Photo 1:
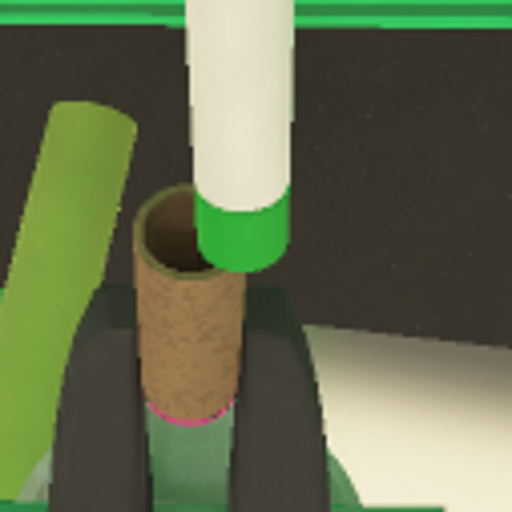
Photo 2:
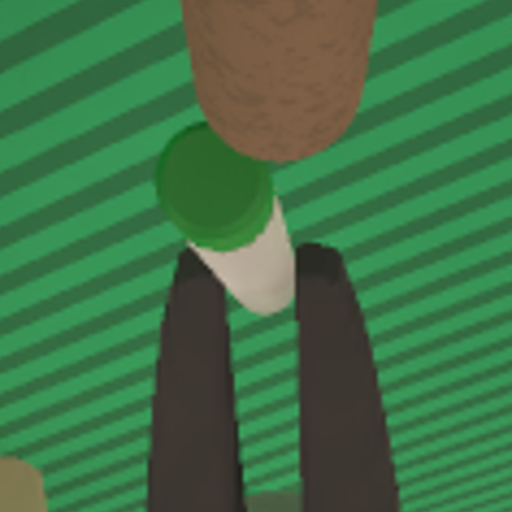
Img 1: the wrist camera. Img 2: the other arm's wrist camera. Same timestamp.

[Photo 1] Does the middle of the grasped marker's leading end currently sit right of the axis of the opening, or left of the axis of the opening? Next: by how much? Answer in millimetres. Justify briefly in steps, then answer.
Leading end at (242, 242), opening at (190, 231)
Gap along the axis ≈ 8.0 mm
Pushed straight in, it lands at (240, 276)
Its miss has a component of 51.0 px right
Scale that way ≈ 7.5 px/mm
Offset = 51.0 / 7.5 = 6.8 mm
Answer: Right, 6.8 mm

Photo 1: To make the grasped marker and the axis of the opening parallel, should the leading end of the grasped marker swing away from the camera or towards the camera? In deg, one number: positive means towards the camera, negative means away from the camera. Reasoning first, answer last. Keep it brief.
Leading end at (242, 242)
30 mm back along its center line: (240, 61)
If it were straight, that would be at (252, 86)
The difference has a component of 26.2 px away from the camera
At about 6.98 px/mm, that's 26.2 / 6.98 = 3.8 mm
Its back end leans asin(3.8 / 30) = 7° that way, so its leading end points towards the camera
Answer: -7

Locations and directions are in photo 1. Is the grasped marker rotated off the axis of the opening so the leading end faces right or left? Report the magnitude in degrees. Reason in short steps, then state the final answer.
Leading end at (242, 242)
30 mm back along its center line: (240, 61)
If it were straight, that would be at (252, 86)
The difference has a component of 12.4 px left
At about 9.19 px/mm, that's 12.4 / 9.19 = 1.3 mm
Its back end leans asin(1.3 / 30) = 2° that way, so its leading end points right
Answer: Right, 2 degrees

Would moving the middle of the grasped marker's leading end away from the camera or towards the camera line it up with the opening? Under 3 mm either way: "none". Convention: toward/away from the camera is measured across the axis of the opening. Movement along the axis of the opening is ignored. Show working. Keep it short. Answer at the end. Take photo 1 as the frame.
Photo 1: leading end at (242, 242), opening at (190, 231)
Photo 2: leading end at (211, 178), opening at (279, 77)
Let g be the gap along the axis, d the offset away from photo 1's camera, and s the offset to the right in photo 1
s ≈ 6.8 mm
In photo 1 it looks -1.3 mm out along the axis: 0.56 g + 0.83 d - 0.03 s = -1.3
In photo 2 it looks 9.3 mm out along the axis: 0.35 g - 0.94 d + 0.02 s = 9.3
Solving: g = 8.0 mm, d = -6.8 mm
Answer: Away

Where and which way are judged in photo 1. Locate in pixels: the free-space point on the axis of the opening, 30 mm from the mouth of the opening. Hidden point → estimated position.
(191, 84)

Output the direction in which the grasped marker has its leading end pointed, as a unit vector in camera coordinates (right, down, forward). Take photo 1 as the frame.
[0.02, 0.70, 0.72]

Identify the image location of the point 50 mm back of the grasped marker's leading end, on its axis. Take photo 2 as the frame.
(245, 242)

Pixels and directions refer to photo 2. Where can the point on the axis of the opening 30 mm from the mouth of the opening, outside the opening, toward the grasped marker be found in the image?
(279, 175)

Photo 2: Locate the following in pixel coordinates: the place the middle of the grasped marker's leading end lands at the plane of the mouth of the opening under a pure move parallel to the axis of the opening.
(207, 152)

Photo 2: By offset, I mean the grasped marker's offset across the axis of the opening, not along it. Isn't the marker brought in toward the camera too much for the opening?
Yes
